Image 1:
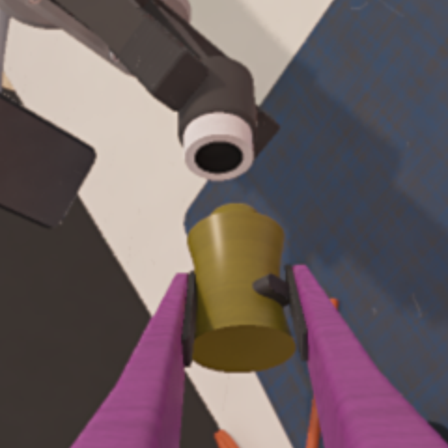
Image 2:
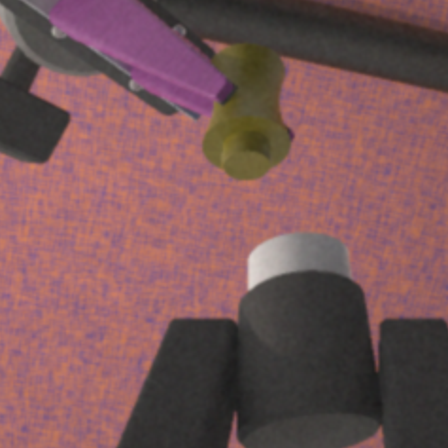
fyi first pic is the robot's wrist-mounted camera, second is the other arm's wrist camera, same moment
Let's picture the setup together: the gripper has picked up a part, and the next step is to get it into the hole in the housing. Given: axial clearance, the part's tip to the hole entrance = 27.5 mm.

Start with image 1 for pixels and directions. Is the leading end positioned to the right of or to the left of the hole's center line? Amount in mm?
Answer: right, 2.7 mm
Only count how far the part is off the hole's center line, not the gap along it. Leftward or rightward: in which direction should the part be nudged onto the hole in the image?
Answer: Leftward
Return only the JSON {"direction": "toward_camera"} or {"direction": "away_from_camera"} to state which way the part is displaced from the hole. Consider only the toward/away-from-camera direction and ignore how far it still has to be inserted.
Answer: {"direction": "toward_camera"}
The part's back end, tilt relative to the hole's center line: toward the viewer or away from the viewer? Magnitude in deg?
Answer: 0°
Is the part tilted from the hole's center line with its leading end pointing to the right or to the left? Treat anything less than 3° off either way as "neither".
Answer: neither
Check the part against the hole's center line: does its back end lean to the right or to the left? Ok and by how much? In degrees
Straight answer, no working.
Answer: 0°
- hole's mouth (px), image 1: [218, 157]
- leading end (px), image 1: [234, 218]
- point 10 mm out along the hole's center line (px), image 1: [220, 192]
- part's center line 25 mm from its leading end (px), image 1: [240, 332]
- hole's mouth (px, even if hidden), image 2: [298, 259]
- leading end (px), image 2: [246, 166]
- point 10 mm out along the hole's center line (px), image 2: [294, 205]
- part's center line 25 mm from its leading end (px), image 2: [247, 83]
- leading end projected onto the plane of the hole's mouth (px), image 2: [246, 296]
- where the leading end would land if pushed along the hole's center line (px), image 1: [229, 115]
